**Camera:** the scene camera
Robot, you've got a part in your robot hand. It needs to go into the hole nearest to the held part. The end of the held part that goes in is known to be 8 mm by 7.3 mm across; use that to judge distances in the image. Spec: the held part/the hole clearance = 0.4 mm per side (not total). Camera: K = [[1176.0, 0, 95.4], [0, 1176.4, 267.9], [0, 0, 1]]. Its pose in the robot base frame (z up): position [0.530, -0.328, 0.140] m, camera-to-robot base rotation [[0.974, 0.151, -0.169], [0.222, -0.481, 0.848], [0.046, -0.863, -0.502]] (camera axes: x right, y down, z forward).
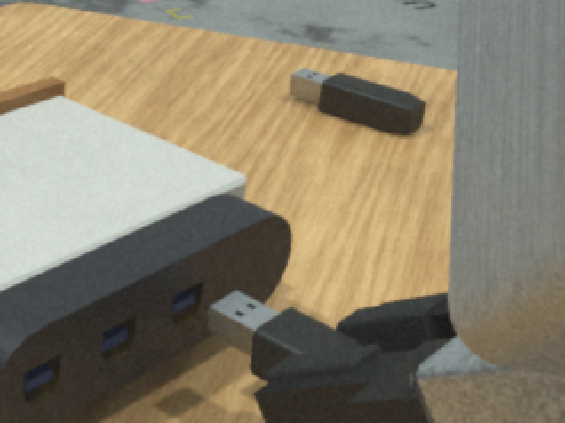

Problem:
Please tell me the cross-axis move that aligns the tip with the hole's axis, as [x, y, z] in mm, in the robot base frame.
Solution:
[-1.6, -2.6, 0.1]
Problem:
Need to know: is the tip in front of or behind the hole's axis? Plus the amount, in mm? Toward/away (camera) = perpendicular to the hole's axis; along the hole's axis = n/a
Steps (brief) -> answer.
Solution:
Tip at x=220, y=313, hole at x=186, y=305
Gap along the axis ≈ 6.1 mm
Pushed straight in, it lands at x=197, y=301
Its miss has a component of 6.6 px away from the viewer
Scale that way ≈ 2.66 px/mm
Offset = 6.6 / 2.66 = 2.5 mm
Answer: 2.5 mm behind
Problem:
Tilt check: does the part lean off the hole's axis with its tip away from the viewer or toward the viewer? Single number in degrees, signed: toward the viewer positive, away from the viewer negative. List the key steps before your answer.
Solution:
Tip at x=220, y=313
10 mm back along its center line: x=261, y=335
If it were straight, that would be at x=261, y=334
The difference has a component of 0.2 px away from the viewer
At about 2.49 px/mm, that's 0.2 / 2.49 = 0.1 mm
Its tail end leans asin(0.1 / 10) = 1° that way, so its tip points toward the viewer
Answer: 1
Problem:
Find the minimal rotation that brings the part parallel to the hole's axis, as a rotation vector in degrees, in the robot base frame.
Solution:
[0, 0, 0]
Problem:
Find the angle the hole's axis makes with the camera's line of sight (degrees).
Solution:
58
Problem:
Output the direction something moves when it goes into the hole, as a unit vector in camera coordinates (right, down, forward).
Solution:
[-0.71, -0.38, 0.59]
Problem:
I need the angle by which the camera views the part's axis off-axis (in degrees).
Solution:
60
